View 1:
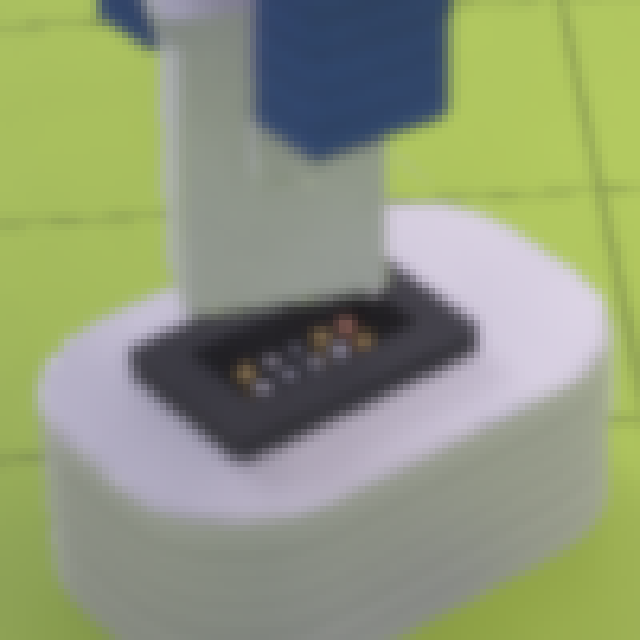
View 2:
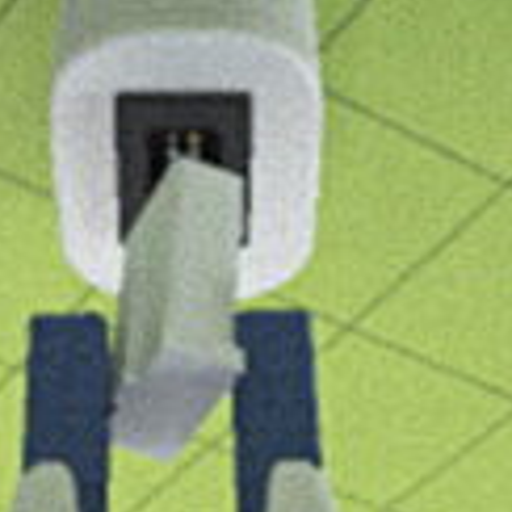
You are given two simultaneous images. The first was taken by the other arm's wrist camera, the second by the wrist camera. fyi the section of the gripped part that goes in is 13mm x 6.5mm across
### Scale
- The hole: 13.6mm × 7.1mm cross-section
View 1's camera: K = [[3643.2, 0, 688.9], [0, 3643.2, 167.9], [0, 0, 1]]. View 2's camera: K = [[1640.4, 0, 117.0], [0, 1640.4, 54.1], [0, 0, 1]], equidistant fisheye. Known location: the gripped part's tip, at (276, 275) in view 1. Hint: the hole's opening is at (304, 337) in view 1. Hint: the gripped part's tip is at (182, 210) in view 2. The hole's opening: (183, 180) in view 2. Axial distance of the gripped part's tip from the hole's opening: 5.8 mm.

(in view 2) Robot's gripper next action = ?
Swing the gripped part's tail end 3° right, pivoting on its tip. Turn it 24° counterclockwise, as seen from its tail end. Move the gripped part 2.0 mm farther from the camera. Then slide it straight in.

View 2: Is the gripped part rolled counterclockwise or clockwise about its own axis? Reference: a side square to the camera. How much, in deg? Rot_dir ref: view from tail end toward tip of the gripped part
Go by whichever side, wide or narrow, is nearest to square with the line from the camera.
clockwise, 21°

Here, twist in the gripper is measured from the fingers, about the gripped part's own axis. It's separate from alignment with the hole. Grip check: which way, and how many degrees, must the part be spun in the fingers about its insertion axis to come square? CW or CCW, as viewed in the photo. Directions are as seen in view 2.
CCW 24°

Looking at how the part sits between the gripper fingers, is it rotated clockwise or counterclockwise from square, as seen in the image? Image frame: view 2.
Clockwise
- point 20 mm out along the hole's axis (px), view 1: (292, 73)
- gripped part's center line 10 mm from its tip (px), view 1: (274, 146)
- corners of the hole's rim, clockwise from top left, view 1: (186, 351), (356, 274), (421, 322), (250, 402)
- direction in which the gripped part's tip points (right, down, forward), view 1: [-0.05, 0.82, 0.58]
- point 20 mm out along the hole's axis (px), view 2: (182, 344)
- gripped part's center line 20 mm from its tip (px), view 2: (169, 383)
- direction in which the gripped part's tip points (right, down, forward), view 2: [0.08, -0.65, 0.75]
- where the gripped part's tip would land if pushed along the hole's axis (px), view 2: (182, 165)
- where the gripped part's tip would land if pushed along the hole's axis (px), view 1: (280, 349)
